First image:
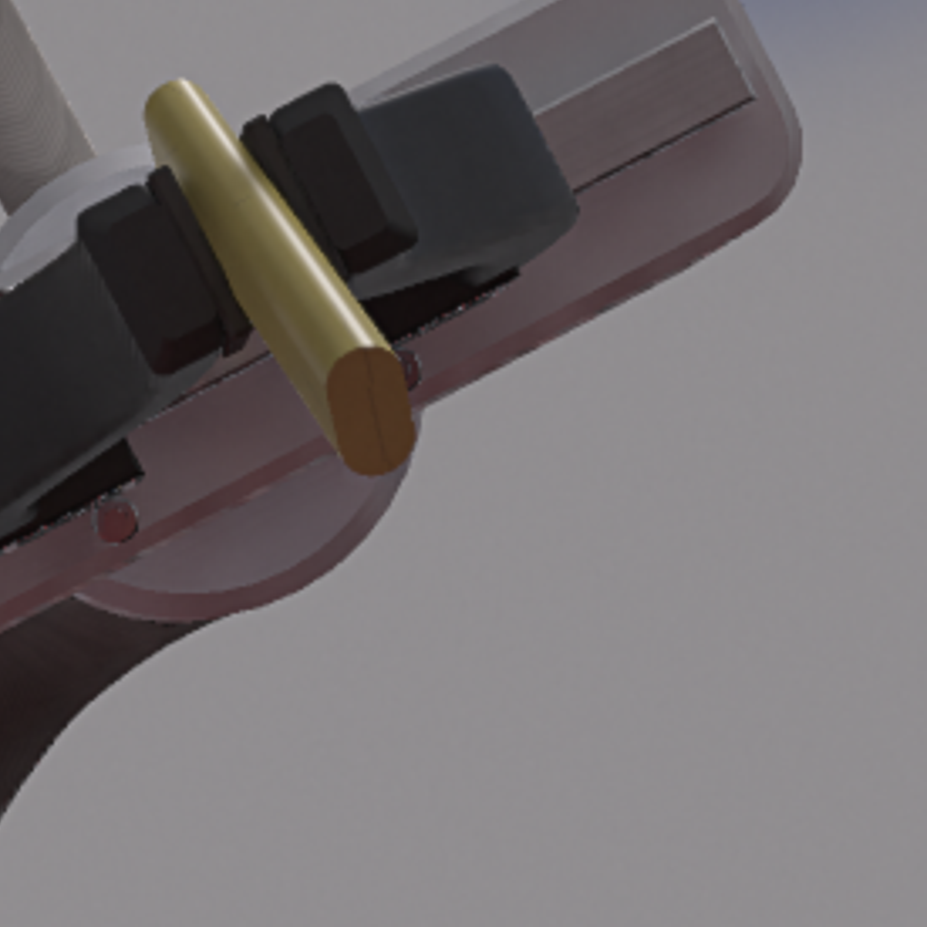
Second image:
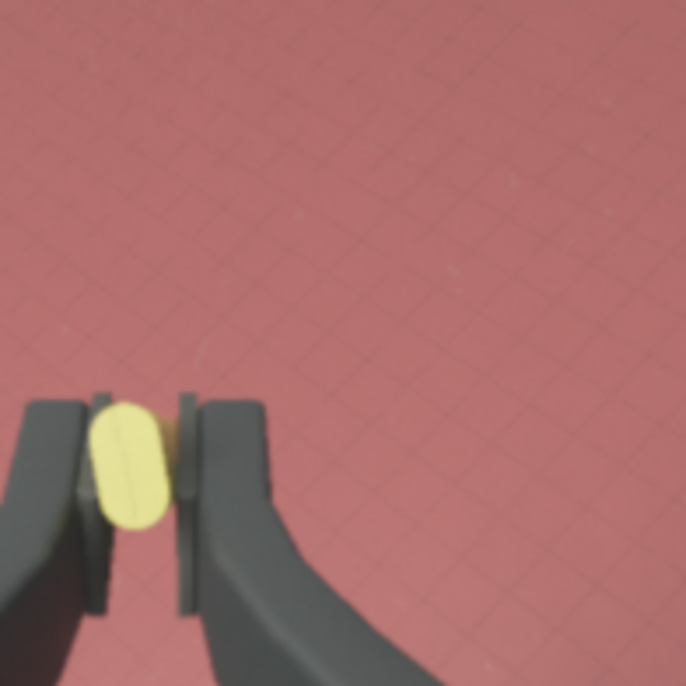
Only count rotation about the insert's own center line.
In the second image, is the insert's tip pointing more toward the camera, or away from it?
Away

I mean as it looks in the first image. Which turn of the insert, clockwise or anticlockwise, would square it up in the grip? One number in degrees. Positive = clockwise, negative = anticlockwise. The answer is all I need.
-10

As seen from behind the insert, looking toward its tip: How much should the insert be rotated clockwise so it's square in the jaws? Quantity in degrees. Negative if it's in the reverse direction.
10

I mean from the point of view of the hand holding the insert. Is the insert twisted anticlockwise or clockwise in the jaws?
Anticlockwise
